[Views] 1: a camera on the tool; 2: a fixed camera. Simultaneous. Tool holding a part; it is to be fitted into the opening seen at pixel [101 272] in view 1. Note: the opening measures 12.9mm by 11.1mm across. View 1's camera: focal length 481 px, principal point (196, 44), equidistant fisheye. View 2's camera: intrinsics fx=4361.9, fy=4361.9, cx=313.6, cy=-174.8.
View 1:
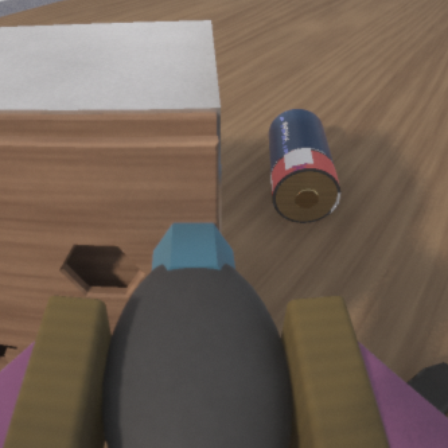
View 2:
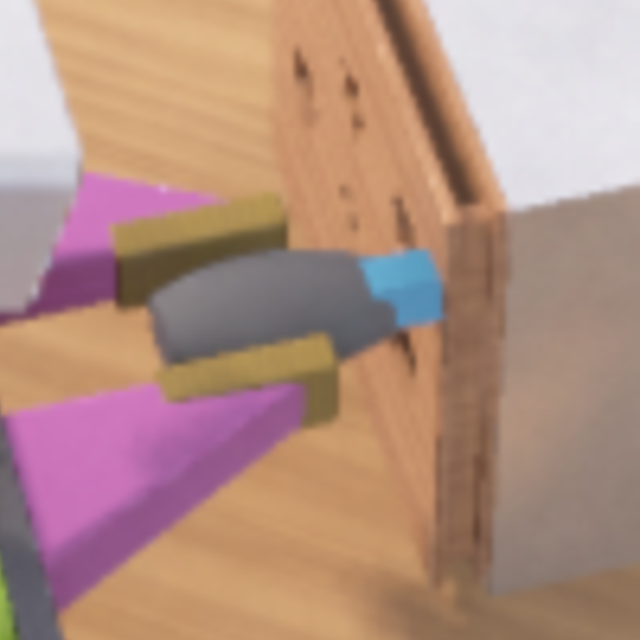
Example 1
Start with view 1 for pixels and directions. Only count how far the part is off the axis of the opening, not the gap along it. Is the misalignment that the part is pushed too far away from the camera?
No
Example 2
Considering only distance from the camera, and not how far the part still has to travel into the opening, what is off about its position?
It is too close to the camera
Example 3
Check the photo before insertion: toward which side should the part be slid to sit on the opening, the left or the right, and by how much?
The left, 13.4 mm
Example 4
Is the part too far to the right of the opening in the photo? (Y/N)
Y
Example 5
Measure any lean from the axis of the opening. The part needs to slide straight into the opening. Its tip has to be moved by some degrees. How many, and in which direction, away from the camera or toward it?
5 degrees, toward the camera.
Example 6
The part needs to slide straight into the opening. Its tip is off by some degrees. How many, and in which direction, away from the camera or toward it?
5 degrees, away from the camera.
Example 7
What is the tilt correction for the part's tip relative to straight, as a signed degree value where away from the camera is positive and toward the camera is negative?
-5°
